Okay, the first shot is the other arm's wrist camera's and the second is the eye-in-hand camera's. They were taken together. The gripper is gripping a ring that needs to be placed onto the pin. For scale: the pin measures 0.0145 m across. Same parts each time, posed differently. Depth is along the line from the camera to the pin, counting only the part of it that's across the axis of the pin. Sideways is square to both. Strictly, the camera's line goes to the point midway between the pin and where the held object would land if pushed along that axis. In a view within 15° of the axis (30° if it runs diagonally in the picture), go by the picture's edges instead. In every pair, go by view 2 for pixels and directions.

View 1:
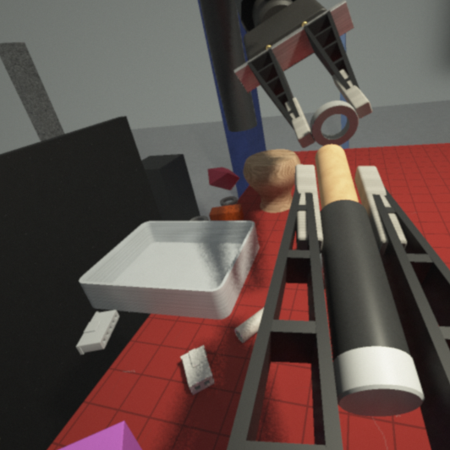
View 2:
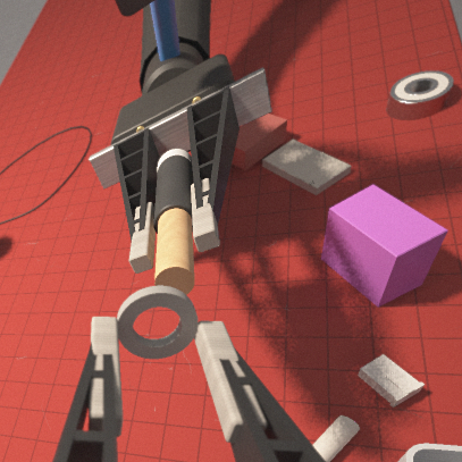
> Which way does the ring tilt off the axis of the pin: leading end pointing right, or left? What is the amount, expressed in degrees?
left, 8°
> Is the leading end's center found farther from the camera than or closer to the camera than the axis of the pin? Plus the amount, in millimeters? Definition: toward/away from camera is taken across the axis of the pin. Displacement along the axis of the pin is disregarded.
closer, 2.8 mm
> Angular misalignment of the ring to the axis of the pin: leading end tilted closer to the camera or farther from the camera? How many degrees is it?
farther, 8°
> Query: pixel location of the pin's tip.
(174, 283)
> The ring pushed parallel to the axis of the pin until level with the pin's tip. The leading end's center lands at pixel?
(157, 277)
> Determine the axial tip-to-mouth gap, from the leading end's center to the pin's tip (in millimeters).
23.5 mm

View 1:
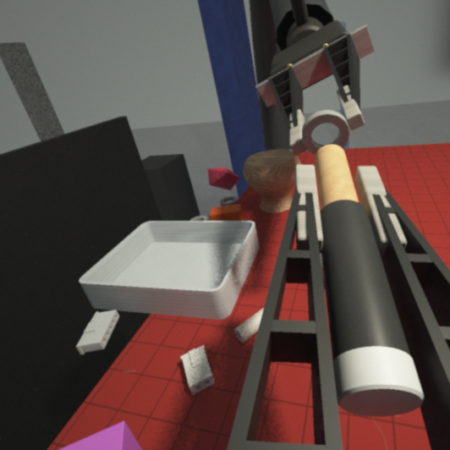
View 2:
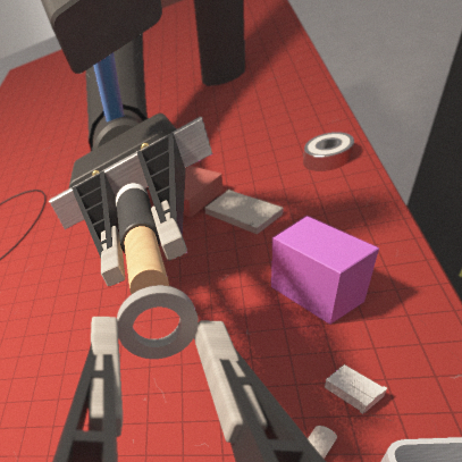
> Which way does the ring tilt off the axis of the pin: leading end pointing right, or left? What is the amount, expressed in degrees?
0°
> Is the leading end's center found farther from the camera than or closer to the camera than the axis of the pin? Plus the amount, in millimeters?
0.0 mm
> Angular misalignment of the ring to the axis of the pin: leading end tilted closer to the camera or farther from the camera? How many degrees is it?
0°
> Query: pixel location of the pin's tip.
(149, 287)
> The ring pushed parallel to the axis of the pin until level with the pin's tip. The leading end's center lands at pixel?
(149, 287)
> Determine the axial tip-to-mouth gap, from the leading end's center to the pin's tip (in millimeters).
22.2 mm

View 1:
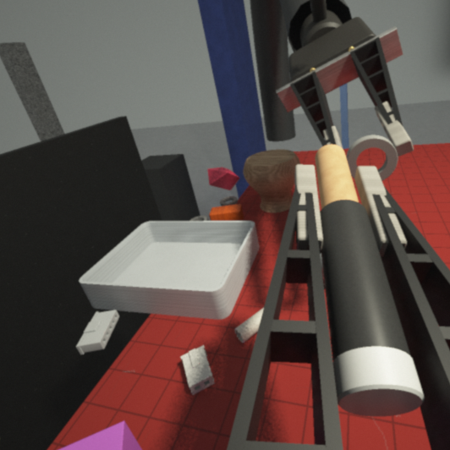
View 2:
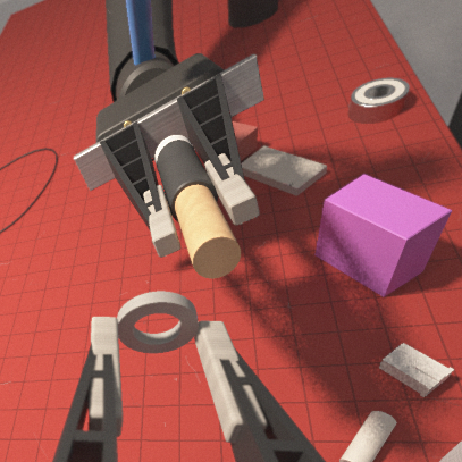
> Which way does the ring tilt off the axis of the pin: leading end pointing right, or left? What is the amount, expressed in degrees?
right, 4°
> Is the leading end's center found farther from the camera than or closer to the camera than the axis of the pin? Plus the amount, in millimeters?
farther, 9.5 mm
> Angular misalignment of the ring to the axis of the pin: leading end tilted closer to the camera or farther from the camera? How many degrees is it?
closer, 11°
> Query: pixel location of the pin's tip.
(216, 258)
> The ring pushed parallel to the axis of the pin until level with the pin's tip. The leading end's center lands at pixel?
(153, 303)
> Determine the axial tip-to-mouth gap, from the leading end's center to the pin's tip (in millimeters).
8.8 mm

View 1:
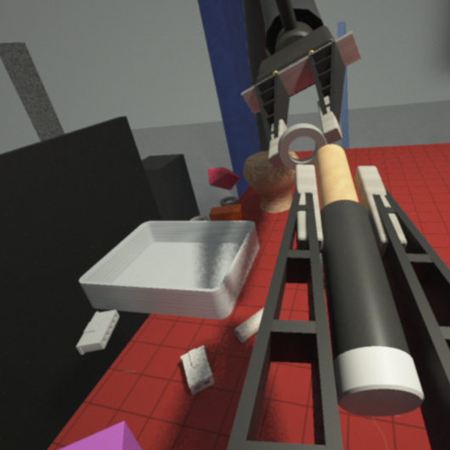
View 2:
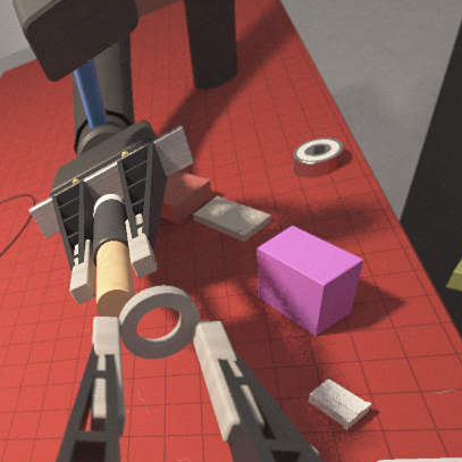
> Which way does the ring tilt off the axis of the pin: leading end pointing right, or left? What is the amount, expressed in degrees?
left, 8°
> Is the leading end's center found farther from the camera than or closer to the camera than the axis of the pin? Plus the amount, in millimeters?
closer, 0.4 mm
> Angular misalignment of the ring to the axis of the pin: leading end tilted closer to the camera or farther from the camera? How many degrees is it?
closer, 2°
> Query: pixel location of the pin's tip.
(116, 307)
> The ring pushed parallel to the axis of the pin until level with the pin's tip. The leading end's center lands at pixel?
(152, 300)
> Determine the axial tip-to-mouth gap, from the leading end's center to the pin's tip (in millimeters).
12.4 mm
